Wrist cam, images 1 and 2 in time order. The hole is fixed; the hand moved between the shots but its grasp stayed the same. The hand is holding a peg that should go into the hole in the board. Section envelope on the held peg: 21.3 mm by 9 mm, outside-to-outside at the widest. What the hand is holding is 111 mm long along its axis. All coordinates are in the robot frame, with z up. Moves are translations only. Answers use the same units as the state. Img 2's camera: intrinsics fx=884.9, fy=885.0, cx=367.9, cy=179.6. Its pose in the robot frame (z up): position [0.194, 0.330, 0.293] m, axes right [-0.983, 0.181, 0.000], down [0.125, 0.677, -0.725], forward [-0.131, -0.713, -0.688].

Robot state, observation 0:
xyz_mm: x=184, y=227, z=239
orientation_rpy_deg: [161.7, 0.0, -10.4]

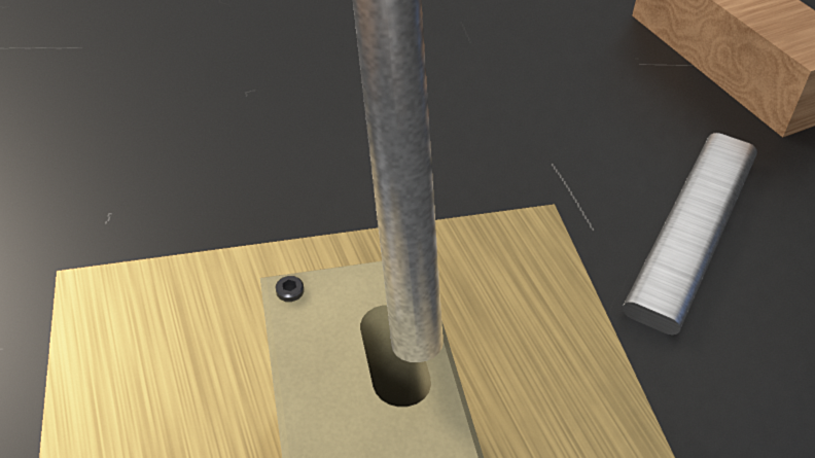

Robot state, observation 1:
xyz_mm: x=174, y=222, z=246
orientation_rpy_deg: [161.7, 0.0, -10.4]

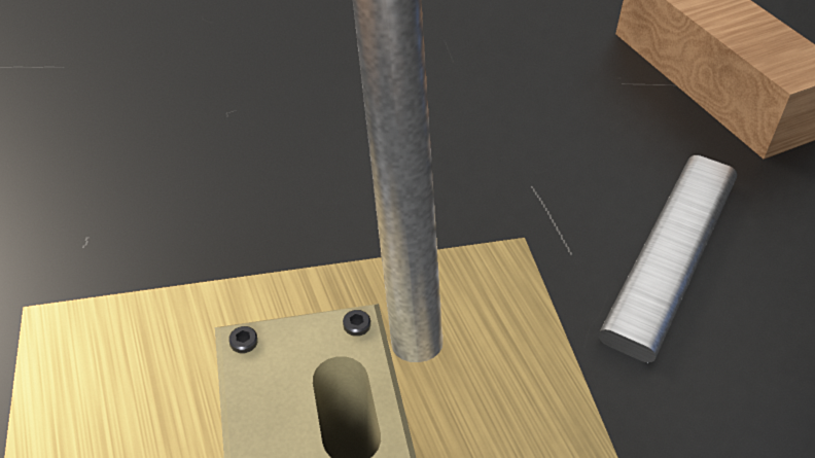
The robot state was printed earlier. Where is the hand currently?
x=174, y=222, z=246
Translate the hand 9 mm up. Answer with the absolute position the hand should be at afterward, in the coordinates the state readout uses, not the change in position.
x=174, y=222, z=255
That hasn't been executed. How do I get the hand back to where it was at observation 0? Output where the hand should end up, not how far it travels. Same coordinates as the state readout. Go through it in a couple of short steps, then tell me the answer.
Now at x=174, y=222, z=246
Move by x=10, y=5, z=-7
x: 174 + 10 = 184
y: 222 + 5 = 227
z: 246 - 7 = 239
Final answer: x=184, y=227, z=239
